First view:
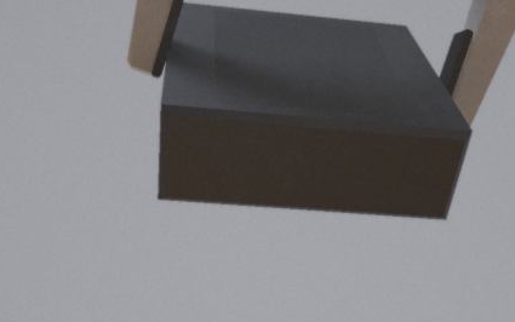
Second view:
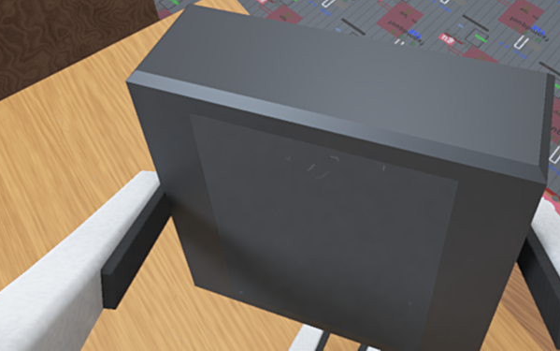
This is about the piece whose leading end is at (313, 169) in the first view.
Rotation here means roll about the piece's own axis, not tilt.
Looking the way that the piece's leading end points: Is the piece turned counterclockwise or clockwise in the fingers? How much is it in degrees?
clockwise, 15°
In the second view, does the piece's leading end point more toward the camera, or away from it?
away
